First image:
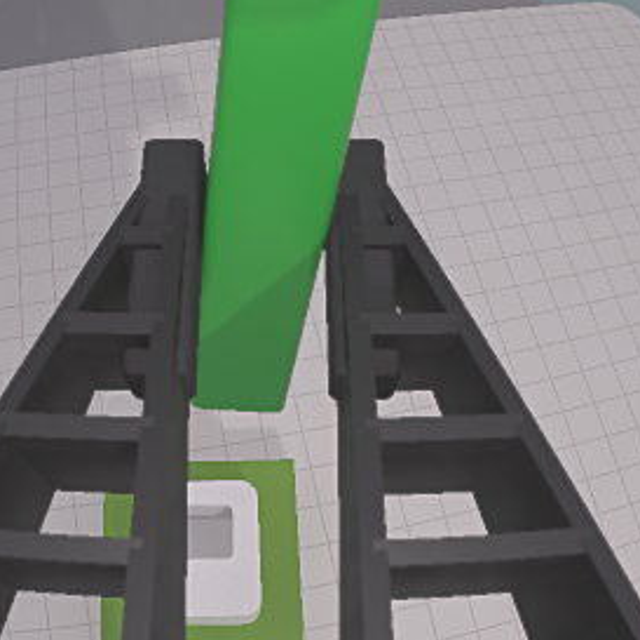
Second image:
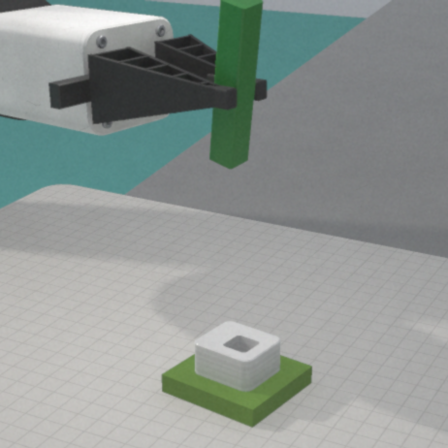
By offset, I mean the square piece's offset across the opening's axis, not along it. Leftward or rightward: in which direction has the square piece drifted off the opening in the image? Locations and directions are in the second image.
Leftward
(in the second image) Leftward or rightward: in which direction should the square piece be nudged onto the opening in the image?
Rightward
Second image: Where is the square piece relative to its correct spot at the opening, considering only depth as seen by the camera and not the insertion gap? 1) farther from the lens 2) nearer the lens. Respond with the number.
2
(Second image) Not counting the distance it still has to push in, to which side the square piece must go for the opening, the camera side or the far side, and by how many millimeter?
To the far side, 7.0 mm.
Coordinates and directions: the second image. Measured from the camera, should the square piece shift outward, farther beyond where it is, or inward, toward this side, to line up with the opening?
Outward
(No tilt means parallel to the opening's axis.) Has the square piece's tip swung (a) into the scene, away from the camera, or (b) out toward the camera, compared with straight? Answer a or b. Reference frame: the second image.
a
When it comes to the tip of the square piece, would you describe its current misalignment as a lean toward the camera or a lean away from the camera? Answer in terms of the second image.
Away
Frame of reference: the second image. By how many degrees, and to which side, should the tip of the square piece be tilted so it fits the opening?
4° to the right
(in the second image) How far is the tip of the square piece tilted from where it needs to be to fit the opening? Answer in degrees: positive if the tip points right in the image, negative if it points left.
-4°
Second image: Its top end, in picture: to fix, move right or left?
left
